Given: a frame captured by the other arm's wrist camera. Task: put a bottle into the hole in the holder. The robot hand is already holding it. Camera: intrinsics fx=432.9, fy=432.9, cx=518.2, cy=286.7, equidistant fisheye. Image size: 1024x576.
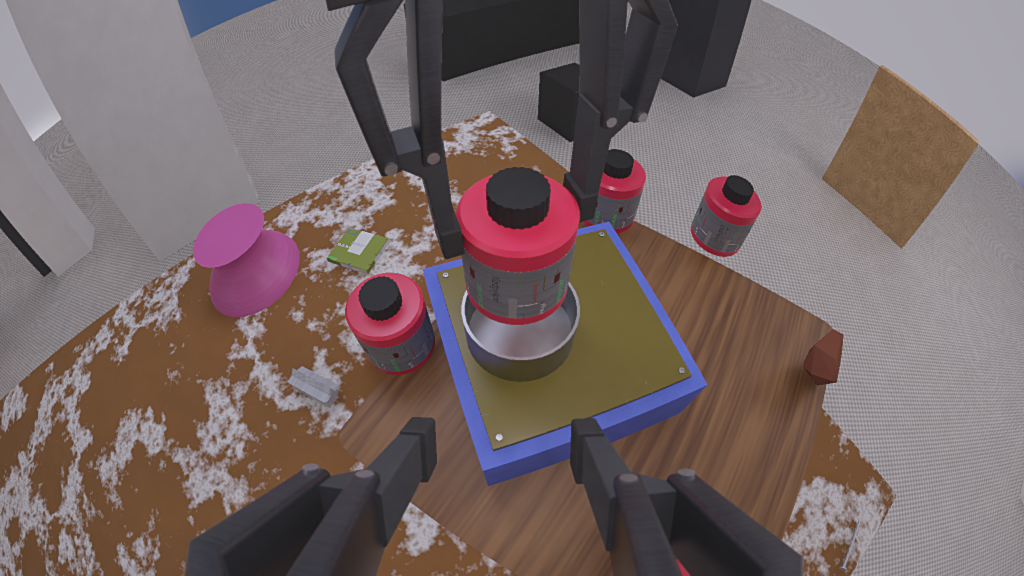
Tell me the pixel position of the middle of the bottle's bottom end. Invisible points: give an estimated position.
(516, 283)
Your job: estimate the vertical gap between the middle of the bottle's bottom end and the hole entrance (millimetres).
15
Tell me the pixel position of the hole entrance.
(520, 306)
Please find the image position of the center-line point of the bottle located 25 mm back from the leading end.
(517, 253)
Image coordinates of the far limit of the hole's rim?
(521, 262)
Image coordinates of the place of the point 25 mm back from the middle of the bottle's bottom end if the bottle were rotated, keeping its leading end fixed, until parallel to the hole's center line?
(517, 253)
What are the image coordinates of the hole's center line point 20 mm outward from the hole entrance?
(521, 285)
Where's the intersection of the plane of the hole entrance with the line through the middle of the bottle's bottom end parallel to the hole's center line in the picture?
(516, 298)
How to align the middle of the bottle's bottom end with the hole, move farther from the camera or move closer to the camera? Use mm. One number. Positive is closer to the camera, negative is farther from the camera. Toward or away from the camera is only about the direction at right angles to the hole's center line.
5
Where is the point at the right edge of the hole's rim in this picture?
(576, 307)
